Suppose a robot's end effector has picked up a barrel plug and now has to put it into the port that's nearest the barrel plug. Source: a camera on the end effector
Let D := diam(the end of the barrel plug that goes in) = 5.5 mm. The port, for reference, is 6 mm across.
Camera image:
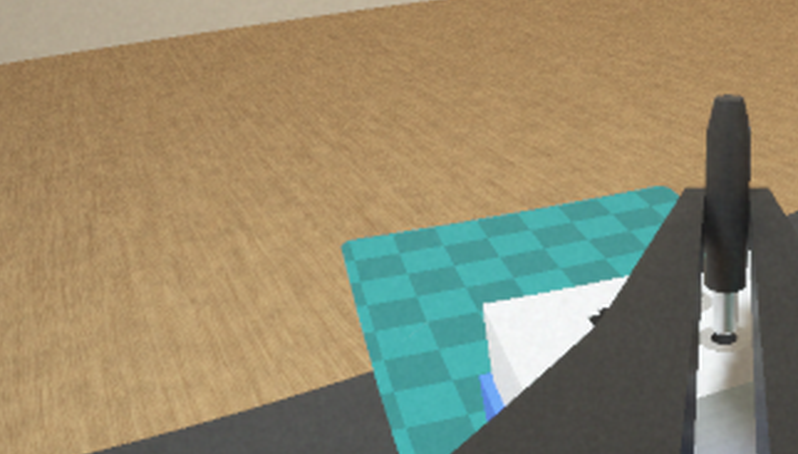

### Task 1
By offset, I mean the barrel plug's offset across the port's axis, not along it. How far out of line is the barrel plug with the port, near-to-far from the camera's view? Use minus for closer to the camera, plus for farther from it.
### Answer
-4.7 mm
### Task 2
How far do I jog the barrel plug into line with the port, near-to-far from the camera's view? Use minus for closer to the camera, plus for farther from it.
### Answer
+4.7 mm
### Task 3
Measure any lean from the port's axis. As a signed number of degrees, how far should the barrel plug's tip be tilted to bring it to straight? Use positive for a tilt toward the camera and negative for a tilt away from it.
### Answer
-5°
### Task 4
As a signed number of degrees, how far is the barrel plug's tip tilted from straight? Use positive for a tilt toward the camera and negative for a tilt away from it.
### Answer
+5°
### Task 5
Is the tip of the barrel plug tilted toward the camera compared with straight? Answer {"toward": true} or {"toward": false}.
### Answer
{"toward": true}
